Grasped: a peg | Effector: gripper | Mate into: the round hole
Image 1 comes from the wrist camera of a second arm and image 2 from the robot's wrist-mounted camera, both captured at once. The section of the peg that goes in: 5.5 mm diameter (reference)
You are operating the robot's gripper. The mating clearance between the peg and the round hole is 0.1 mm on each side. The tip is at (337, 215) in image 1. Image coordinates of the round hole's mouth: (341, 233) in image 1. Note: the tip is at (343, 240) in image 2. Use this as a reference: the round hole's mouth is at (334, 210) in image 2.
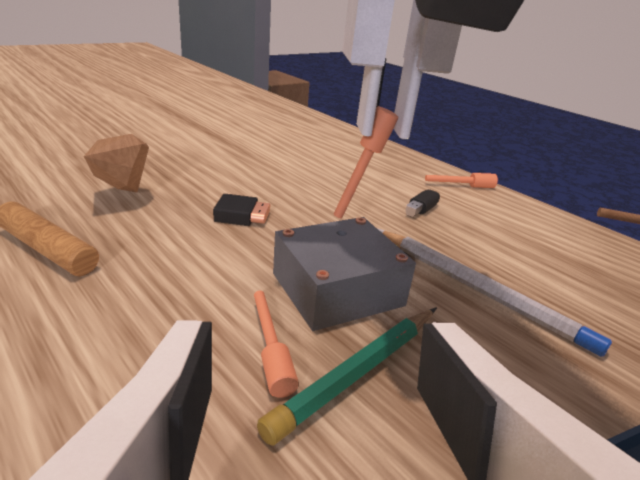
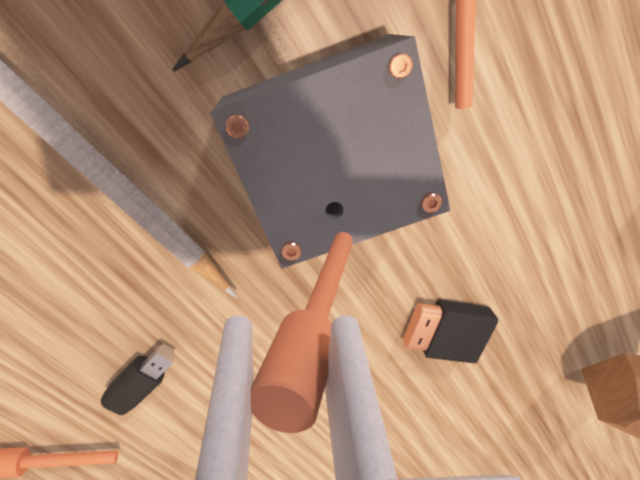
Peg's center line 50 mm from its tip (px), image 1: (377, 133)
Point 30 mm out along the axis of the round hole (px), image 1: (348, 183)
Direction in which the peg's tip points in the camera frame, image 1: [-0.39, 0.82, 0.42]
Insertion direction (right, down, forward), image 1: [-0.09, 0.86, 0.51]
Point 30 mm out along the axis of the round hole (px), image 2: (349, 259)
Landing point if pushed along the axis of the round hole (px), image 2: (340, 229)
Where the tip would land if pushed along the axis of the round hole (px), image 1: (336, 227)
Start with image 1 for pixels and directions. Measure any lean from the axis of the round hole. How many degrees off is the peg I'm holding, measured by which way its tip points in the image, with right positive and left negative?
-17°
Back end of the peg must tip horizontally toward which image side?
Left
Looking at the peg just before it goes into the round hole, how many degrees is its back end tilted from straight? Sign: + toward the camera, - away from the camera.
-5°
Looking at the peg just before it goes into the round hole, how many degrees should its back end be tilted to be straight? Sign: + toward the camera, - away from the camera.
+5°
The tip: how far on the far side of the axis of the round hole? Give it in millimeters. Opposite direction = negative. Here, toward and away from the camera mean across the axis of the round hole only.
6
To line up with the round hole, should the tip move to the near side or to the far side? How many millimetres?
Near side, 6 mm
